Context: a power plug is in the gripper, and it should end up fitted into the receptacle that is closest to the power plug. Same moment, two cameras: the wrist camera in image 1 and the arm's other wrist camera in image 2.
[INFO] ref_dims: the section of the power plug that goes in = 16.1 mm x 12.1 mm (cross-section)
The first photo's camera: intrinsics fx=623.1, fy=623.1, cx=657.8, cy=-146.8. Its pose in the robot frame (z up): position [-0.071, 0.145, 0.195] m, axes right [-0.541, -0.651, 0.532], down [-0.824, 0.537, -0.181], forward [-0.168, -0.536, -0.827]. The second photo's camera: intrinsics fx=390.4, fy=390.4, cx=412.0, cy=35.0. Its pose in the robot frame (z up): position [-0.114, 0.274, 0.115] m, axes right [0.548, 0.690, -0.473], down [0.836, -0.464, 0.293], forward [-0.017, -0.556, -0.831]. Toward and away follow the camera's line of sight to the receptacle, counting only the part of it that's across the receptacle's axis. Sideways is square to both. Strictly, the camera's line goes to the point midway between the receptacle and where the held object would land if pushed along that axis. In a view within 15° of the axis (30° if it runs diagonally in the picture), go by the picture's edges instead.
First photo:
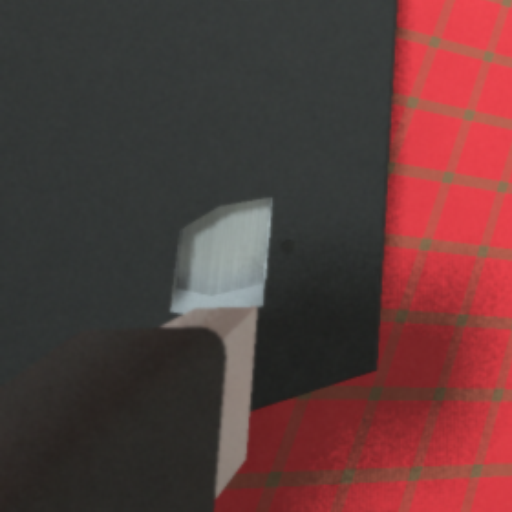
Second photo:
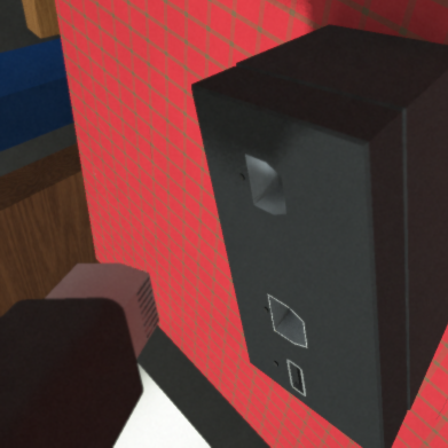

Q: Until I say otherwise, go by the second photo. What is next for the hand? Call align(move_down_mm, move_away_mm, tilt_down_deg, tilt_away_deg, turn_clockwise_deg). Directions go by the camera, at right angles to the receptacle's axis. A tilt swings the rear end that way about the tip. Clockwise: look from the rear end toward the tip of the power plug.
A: align(0.6, 1.6, -18, 25, 0)
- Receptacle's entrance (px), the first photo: [223, 260]
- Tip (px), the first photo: [200, 381]
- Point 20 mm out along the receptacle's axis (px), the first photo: [216, 312]
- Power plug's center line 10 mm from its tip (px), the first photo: [132, 450]
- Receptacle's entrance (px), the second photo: [266, 187]
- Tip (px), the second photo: [121, 297]
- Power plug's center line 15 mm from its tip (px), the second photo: [52, 389]
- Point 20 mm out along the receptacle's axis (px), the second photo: [194, 244]
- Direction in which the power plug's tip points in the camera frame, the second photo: [-0.03, -0.27, 0.96]
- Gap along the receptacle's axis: 34.5 mm
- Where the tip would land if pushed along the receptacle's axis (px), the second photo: [267, 183]
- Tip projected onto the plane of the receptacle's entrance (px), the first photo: [216, 271]

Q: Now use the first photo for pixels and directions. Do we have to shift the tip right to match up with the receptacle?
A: Yes

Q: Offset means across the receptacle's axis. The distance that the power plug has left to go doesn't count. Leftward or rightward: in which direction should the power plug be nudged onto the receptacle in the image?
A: Rightward

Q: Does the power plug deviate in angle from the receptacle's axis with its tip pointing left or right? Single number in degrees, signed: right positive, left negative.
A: +30.0

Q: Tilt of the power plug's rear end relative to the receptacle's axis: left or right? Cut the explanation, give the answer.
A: Left
